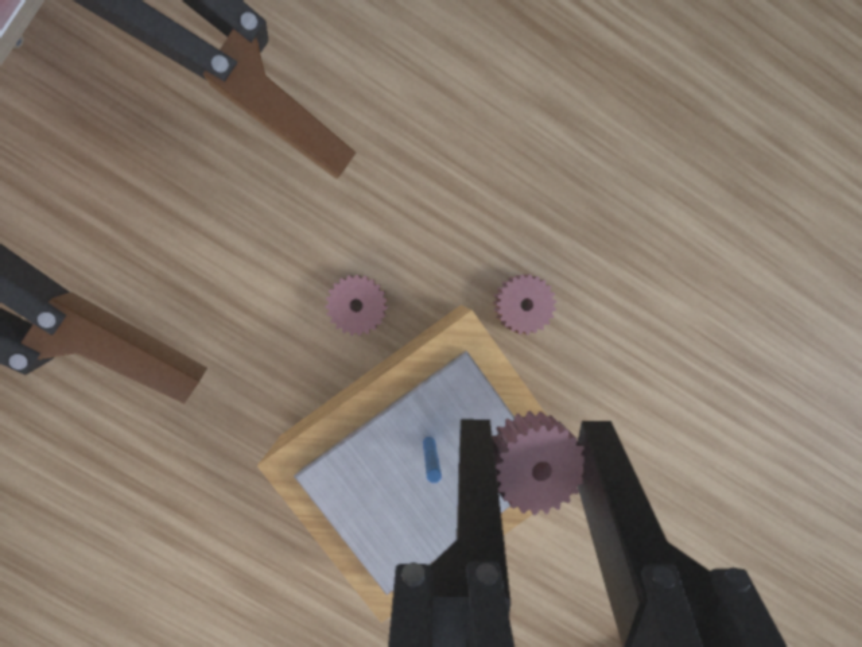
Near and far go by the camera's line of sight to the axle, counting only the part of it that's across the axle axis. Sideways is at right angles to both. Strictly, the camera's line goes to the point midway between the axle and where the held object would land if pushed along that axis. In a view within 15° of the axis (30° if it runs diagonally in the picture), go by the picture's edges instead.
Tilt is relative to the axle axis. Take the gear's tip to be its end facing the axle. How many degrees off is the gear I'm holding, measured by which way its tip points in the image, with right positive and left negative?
-3°
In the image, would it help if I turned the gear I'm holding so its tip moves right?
Yes
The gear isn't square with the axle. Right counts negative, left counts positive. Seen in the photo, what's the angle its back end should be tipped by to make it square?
3°
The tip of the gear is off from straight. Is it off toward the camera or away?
toward
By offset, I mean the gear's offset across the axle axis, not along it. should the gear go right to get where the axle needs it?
no
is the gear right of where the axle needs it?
yes
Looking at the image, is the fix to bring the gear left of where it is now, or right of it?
The fix is to bring it left.
